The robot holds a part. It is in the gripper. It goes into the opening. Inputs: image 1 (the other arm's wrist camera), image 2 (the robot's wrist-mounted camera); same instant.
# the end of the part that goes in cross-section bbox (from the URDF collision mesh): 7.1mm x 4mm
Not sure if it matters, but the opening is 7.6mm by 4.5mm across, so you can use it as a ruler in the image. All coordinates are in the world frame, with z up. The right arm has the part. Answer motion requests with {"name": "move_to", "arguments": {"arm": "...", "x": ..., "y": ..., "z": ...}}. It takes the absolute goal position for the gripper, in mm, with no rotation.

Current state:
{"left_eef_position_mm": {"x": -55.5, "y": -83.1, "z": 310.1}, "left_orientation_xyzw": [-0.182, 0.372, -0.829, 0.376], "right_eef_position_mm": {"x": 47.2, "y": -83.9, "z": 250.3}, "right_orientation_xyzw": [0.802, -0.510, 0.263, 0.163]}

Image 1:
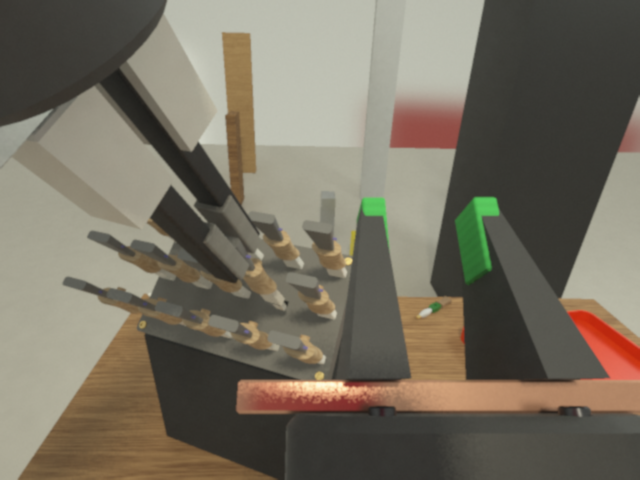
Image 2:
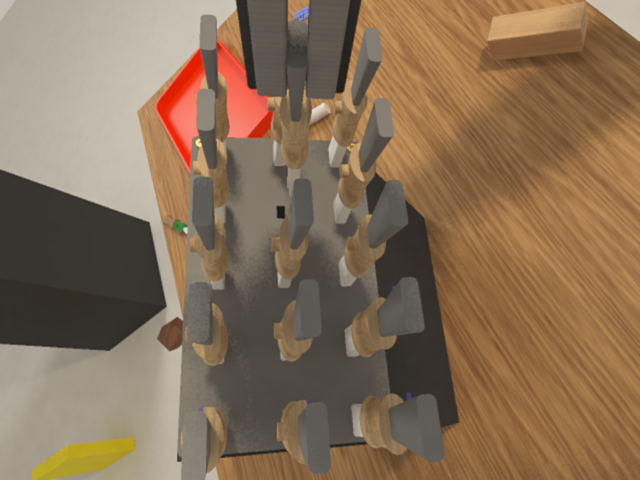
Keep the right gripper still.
{"name": "move_to", "arguments": {"arm": "right", "x": 47.2, "y": -83.9, "z": 250.3}}
